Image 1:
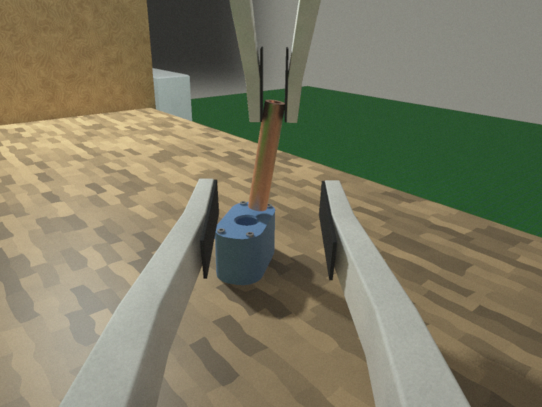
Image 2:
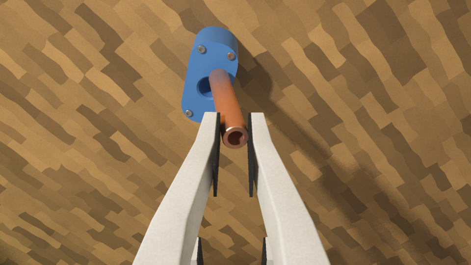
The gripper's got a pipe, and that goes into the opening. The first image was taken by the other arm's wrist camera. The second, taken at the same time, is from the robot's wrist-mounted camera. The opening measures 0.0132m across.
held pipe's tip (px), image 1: (257, 207)
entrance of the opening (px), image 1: (246, 220)
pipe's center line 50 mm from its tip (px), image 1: (271, 126)
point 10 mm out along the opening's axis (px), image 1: (246, 204)
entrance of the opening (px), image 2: (209, 88)
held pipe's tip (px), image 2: (218, 78)
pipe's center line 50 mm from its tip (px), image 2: (231, 122)
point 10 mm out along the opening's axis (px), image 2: (208, 95)
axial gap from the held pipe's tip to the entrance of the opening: 5 mm
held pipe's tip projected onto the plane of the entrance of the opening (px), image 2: (219, 74)
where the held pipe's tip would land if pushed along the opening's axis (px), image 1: (257, 214)
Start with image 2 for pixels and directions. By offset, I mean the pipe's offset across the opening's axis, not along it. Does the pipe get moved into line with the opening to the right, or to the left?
left
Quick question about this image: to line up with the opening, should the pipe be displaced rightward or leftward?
It should be displaced leftward.
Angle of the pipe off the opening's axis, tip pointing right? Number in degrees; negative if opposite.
-9
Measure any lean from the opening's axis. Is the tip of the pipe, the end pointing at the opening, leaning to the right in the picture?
No
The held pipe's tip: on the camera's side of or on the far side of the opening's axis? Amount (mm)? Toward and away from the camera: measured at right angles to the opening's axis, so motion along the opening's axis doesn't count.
camera's side, 9 mm
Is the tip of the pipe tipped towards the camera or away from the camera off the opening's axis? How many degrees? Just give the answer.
away, 1°
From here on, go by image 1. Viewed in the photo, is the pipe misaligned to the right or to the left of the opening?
Right
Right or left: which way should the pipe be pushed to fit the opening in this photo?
It should be pushed to the left.
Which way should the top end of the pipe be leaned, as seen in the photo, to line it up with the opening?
Left
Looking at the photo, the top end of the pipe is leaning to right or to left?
right
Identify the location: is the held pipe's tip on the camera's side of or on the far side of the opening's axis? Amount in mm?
far side, 8 mm
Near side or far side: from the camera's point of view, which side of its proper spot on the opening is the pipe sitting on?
Far side
